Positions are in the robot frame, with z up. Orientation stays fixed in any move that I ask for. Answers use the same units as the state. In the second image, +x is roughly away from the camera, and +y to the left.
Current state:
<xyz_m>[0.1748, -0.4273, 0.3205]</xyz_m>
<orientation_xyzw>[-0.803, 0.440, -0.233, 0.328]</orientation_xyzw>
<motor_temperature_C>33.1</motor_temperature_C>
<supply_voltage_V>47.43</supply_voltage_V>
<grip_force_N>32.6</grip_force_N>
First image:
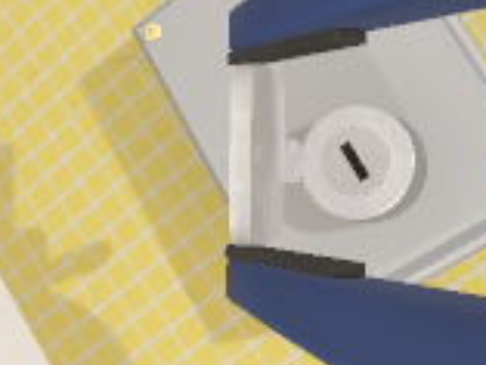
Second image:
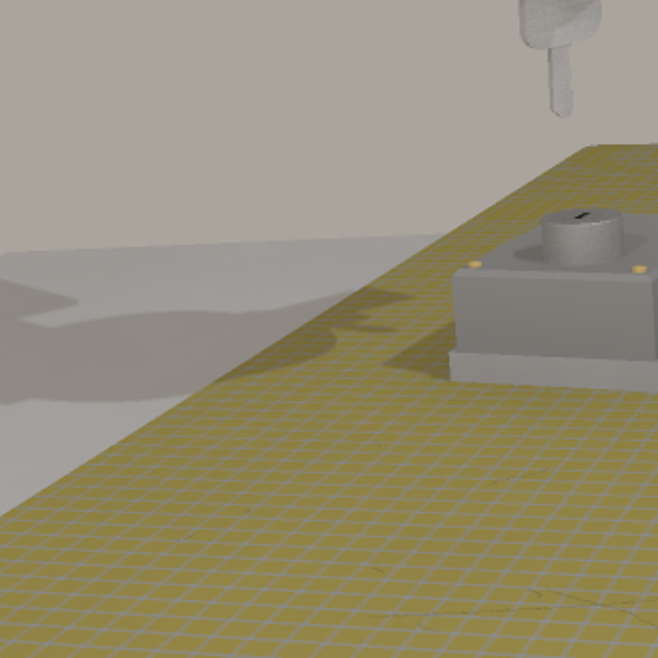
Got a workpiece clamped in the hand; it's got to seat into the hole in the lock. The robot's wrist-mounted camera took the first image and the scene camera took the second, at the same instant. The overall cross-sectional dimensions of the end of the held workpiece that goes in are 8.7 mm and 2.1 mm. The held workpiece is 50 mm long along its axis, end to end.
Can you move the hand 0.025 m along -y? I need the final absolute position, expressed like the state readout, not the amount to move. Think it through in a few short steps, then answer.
Now at [0.1748, -0.4273, 0.3205]
Move by [0.0000, -0.0250, 0.0000]
x: 0.1748 + 0.0000 = 0.1748
y: -0.4273 - 0.0250 = -0.4523
z: 0.3205 + 0.0000 = 0.3205
So: [0.1748, -0.4523, 0.3205]
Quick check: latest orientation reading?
[-0.803, 0.440, -0.233, 0.328]
